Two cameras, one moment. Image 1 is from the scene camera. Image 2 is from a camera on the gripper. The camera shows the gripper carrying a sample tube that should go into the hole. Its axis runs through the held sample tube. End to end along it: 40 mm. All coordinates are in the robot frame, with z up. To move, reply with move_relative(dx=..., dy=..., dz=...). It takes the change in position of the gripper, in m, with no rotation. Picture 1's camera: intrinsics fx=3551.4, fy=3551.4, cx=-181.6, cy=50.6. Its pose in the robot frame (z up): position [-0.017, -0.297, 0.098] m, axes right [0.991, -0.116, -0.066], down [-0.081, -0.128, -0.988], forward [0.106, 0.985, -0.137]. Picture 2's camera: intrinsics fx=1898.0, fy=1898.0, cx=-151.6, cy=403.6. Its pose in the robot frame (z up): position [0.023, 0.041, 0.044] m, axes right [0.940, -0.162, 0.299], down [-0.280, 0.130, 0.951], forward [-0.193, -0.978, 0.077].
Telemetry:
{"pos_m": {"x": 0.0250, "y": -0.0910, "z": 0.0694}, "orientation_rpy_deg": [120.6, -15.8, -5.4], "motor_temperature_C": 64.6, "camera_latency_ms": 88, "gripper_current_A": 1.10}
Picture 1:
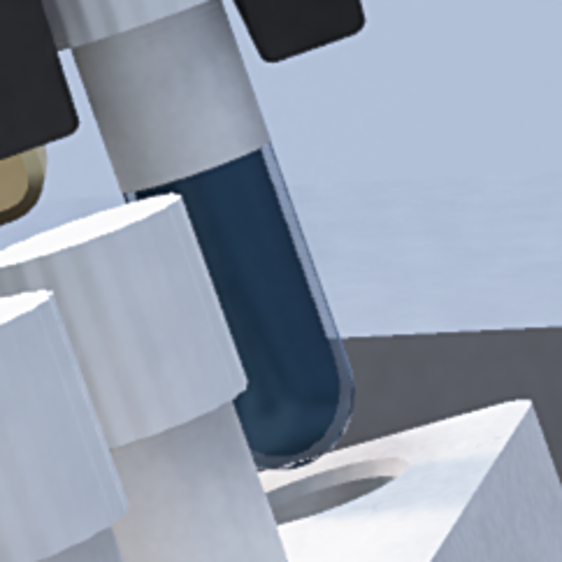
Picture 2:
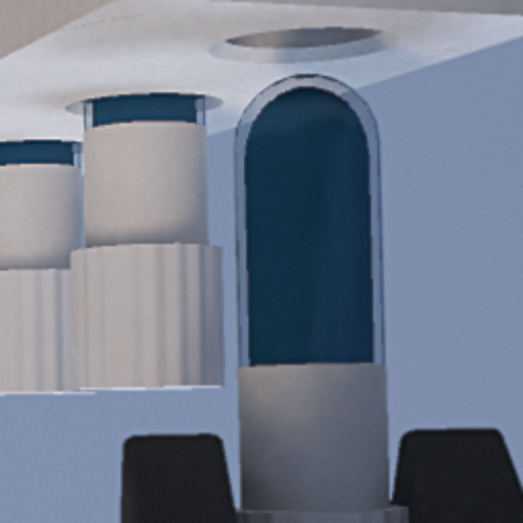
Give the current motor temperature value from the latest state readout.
64.6 C
